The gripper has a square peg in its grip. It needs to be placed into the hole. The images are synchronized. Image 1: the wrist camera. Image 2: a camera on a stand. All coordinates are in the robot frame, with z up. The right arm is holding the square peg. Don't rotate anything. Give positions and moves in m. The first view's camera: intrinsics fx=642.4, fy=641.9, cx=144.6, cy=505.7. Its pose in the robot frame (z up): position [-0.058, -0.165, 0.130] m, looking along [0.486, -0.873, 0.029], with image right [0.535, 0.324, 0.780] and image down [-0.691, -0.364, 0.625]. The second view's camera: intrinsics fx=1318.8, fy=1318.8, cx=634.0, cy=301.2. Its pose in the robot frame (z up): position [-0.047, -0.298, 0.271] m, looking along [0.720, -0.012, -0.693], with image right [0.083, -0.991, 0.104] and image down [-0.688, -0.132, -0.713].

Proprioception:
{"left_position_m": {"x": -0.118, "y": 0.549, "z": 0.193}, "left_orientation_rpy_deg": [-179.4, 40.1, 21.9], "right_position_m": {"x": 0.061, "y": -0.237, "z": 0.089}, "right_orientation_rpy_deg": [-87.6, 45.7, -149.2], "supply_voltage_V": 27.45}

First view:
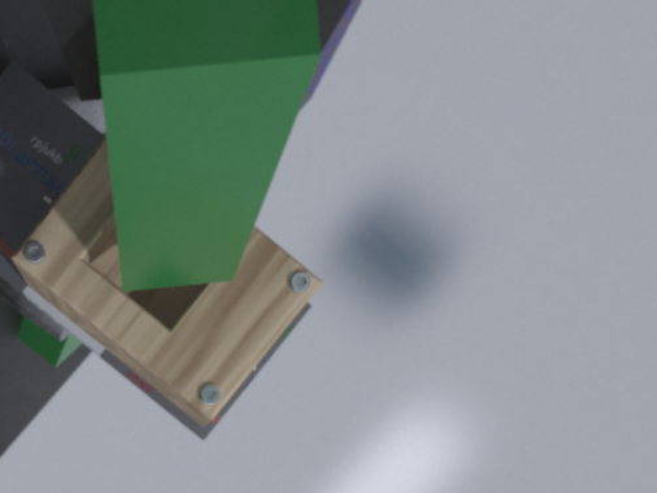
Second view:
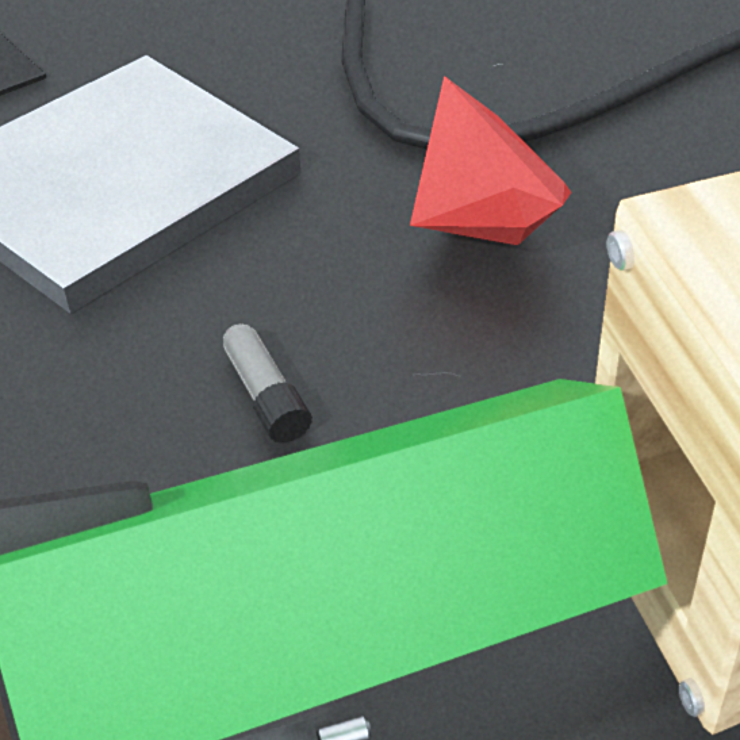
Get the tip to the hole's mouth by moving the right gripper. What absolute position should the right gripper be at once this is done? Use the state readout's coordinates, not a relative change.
{"x": 0.060, "y": -0.244, "z": 0.089}
